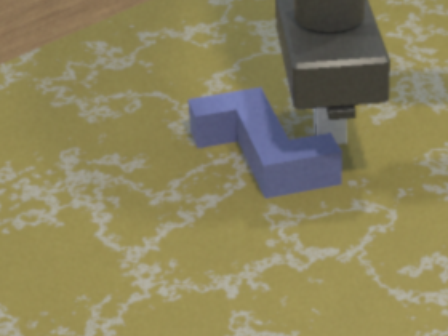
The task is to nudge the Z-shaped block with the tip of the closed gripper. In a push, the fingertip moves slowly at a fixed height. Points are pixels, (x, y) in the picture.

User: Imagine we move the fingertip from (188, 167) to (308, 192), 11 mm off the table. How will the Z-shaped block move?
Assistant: It slides, and turns counterclockwise by about 20° (seen from above).
